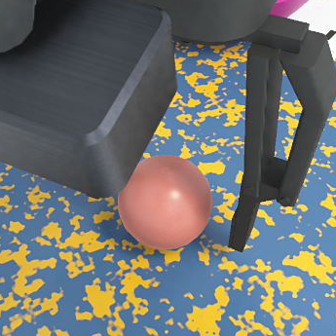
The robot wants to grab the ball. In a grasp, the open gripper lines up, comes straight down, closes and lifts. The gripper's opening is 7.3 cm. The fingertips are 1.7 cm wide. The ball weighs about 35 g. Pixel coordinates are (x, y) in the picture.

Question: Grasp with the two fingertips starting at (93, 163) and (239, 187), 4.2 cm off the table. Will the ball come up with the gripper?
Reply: No
